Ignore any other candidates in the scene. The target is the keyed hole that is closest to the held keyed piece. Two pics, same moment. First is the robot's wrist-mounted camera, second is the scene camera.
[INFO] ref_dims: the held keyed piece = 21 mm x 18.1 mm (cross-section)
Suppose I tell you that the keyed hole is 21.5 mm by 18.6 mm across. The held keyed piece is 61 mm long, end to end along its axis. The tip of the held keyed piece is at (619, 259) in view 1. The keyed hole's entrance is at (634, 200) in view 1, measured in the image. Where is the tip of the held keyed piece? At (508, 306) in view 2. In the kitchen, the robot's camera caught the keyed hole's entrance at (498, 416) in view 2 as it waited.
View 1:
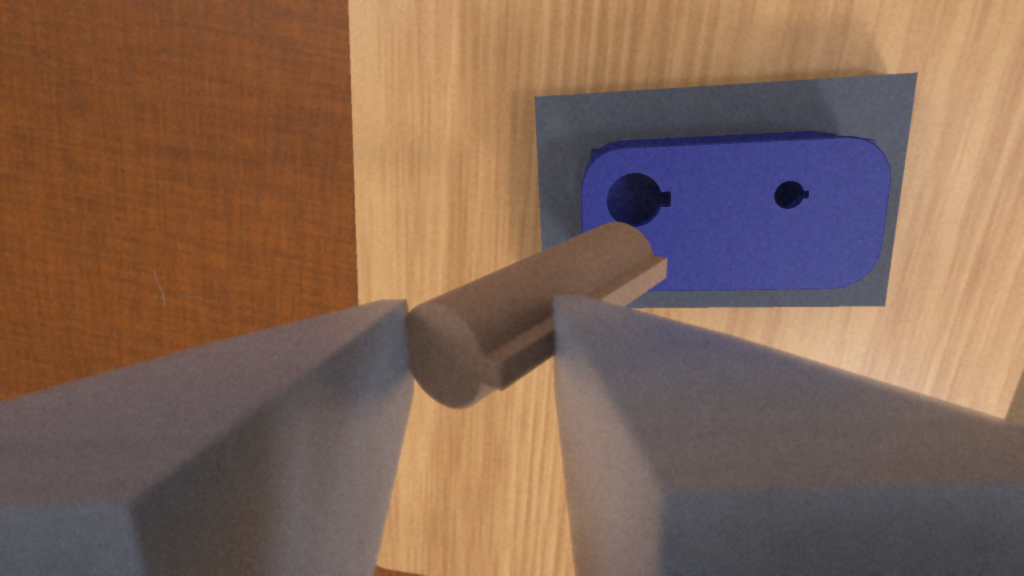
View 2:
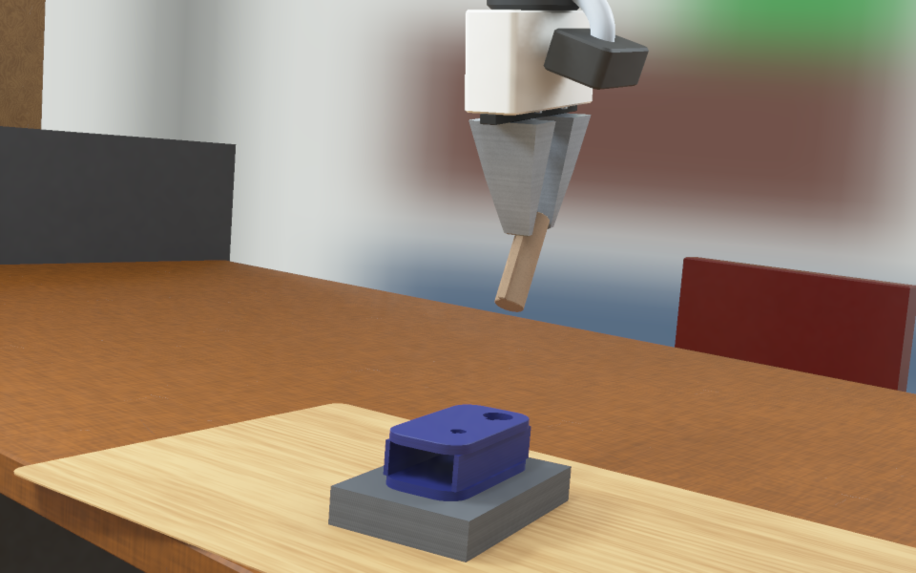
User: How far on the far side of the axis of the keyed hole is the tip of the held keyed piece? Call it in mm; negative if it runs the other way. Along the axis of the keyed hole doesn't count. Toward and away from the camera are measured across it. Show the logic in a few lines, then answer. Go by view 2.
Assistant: Leading end at (508, 306), keyed hole at (498, 416)
Gap along the axis ≈ 66.2 mm
Pushed straight in, it lands at (499, 413)
Its miss has a component of 2.6 px away from the camera
Scale that way ≈ 0.38 px/mm
Offset = 2.6 / 0.38 = 6.8 mm
So: 6.8
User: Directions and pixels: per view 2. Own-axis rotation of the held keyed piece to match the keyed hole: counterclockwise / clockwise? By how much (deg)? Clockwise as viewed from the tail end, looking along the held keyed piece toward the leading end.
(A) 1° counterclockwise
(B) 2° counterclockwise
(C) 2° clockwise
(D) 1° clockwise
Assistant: B
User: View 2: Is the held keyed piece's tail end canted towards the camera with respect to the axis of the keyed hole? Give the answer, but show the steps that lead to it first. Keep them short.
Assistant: If it were straight, the held keyed piece would be seen about 83° from end-on
It's seen about 109° from end-on
Its tail end leans 109 - 83 = 26° away from the camera, so its leading end points towards the camera
So: No
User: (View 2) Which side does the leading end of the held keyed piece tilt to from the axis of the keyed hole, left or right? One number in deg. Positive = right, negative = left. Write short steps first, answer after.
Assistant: Leading end at (508, 306)
30 mm back along its center line: (522, 261)
If it were straight, that would be at (512, 256)
The difference has a component of 9.8 px right
At about 1.66 px/mm, that's 9.8 / 1.66 = 5.9 mm
Its tail end leans asin(5.9 / 30) = 11° that way, so its leading end points left
So: -11
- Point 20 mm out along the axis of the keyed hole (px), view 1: (637, 211)
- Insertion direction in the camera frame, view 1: [0.14, -0.31, 0.94]
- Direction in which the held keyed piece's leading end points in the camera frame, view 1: [0.60, -0.29, 0.75]
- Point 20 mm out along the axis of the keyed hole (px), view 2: (500, 383)
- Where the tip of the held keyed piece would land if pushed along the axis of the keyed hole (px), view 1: (614, 207)
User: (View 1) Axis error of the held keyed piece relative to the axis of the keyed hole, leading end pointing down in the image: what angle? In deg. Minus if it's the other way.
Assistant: -2
